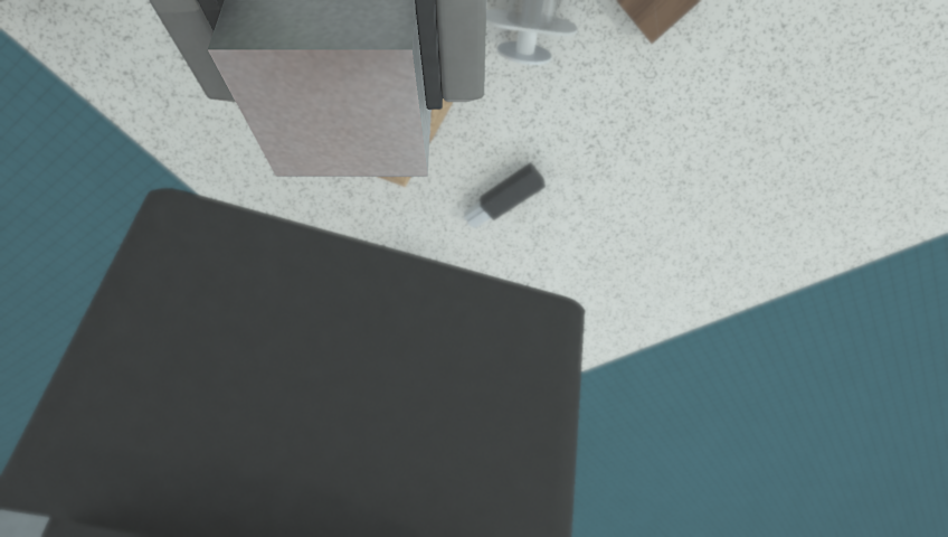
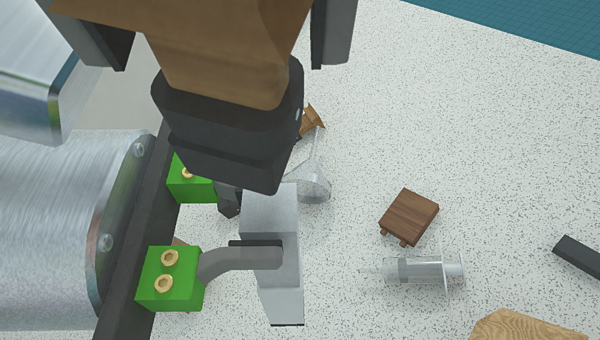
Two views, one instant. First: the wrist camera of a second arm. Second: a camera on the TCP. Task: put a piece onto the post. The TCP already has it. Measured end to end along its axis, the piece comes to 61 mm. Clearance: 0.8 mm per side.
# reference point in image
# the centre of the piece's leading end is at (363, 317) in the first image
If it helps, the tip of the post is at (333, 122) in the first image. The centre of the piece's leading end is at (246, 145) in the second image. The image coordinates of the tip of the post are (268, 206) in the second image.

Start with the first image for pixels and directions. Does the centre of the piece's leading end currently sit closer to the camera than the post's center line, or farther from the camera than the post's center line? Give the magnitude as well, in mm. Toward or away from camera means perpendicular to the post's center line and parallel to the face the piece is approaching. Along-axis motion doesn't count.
Closer, 6.1 mm
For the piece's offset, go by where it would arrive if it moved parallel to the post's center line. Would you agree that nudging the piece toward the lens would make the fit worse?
Yes
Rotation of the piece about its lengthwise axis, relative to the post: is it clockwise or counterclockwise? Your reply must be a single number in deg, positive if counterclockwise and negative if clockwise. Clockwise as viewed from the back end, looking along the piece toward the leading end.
-17
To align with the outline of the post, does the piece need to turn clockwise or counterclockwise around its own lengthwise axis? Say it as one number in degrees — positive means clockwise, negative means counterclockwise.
-17
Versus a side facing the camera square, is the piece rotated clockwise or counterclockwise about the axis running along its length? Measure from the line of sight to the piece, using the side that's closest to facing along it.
Clockwise
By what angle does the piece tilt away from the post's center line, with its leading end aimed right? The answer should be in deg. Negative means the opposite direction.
8
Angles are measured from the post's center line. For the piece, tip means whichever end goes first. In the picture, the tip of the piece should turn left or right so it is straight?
left
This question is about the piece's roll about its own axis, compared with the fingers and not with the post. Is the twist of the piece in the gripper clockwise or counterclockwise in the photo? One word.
clockwise
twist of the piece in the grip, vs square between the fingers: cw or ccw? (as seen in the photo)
cw
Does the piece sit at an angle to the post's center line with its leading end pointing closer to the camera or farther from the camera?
Closer
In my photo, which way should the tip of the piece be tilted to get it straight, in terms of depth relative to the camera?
Away from the camera
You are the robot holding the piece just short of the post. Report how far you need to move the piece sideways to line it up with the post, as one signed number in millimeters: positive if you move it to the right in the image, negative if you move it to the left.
-4.9 mm
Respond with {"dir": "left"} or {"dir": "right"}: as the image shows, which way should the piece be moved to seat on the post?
{"dir": "left"}
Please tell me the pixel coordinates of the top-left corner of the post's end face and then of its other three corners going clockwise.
(207, 49), (412, 49), (427, 176), (275, 176)
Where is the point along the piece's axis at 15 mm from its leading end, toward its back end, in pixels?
(307, 527)
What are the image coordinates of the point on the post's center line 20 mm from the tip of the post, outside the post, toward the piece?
(306, 290)
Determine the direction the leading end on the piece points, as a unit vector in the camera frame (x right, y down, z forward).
[0.15, -0.88, 0.45]
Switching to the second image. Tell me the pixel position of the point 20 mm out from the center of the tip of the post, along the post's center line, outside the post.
(262, 172)
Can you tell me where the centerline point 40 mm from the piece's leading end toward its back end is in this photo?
(215, 31)
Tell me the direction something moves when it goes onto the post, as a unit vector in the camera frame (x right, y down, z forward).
[0.02, 0.59, 0.81]
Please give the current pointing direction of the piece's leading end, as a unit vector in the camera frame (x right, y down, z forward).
[0.00, 0.46, 0.89]
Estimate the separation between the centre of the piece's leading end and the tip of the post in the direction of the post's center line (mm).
24.4 mm
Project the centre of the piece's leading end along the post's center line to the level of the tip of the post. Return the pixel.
(256, 190)
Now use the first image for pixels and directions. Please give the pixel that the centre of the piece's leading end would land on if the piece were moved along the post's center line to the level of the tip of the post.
(386, 90)
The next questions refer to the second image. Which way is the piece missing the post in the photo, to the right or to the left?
It's missing it to the left.
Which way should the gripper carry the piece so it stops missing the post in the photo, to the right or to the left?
It should carry it to the right.
